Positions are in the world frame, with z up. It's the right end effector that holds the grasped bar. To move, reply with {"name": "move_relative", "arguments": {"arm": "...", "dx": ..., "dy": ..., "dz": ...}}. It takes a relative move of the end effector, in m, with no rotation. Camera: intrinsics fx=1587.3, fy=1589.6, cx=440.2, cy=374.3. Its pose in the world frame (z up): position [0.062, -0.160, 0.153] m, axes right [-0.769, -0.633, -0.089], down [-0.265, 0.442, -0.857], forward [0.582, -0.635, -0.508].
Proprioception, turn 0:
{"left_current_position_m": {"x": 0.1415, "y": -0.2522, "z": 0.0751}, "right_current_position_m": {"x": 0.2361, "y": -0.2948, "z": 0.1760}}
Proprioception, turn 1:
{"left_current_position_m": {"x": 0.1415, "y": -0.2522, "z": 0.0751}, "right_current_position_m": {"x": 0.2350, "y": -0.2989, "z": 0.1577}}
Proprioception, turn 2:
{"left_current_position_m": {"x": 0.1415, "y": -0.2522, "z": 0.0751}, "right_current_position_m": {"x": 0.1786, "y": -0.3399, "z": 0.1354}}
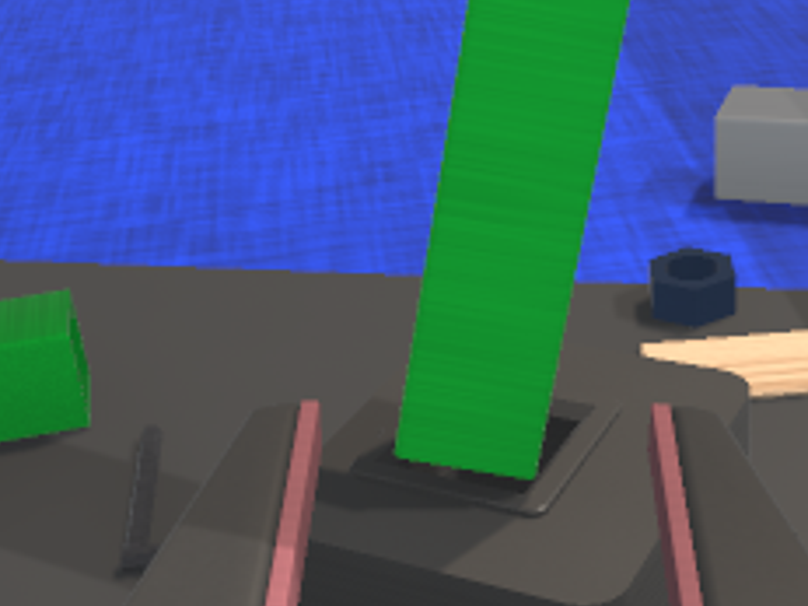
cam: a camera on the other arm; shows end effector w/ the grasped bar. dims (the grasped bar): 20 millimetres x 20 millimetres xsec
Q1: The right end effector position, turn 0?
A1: {"x": 0.2361, "y": -0.2948, "z": 0.1760}

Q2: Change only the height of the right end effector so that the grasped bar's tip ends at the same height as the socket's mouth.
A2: {"name": "move_relative", "arguments": {"arm": "right", "dx": 0.0000, "dy": 0.0000, "dz": -0.0041}}

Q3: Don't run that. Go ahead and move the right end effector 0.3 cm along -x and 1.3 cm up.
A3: {"name": "move_relative", "arguments": {"arm": "right", "dx": -0.0030, "dy": 0.0000, "dz": 0.0130}}
